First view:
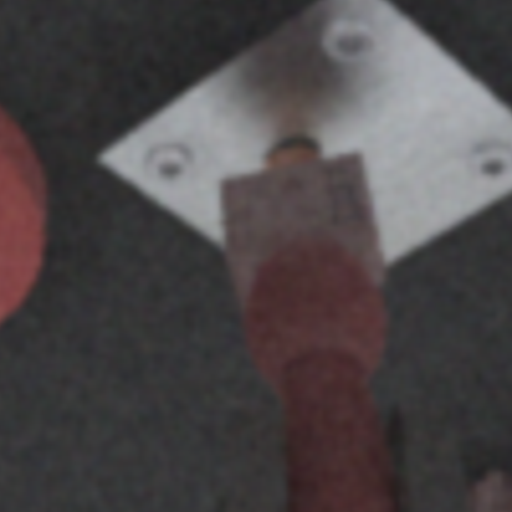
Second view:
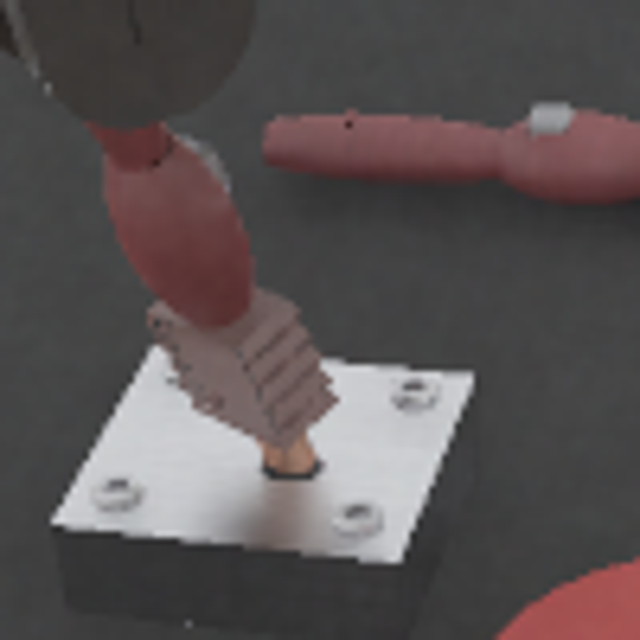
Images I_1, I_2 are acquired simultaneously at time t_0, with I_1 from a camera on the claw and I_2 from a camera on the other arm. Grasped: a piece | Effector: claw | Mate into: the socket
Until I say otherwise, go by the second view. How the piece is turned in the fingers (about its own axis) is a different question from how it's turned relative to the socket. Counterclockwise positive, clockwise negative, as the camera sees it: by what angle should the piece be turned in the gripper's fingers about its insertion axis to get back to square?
-14°

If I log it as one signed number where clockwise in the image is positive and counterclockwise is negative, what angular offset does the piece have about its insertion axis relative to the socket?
32°

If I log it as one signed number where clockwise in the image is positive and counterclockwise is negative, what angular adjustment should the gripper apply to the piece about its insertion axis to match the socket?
-32°

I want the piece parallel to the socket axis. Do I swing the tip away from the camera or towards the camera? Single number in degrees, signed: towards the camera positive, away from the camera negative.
+5

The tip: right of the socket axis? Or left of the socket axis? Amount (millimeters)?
0 mm

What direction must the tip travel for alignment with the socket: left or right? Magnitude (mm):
0 mm

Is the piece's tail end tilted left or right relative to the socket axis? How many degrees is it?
left, 16°

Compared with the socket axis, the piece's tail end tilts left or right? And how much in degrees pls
left, 16°
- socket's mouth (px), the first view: (291, 157)
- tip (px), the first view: (292, 164)
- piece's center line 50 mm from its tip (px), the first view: (331, 442)
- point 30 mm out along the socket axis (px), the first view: (296, 373)
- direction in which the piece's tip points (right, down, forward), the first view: [0.00, -0.62, 0.79]
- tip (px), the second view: (292, 458)
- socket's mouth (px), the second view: (291, 466)
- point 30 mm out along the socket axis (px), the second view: (264, 212)
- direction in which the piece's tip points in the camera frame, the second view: [0.27, 0.62, 0.74]
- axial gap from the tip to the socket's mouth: 1 mm
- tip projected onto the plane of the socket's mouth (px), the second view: (292, 465)
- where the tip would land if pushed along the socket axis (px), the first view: (292, 159)

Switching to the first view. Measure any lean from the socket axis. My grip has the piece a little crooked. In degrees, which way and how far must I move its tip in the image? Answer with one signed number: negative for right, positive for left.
-3°

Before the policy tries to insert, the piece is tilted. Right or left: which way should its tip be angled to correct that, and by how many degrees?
Right, 3 degrees
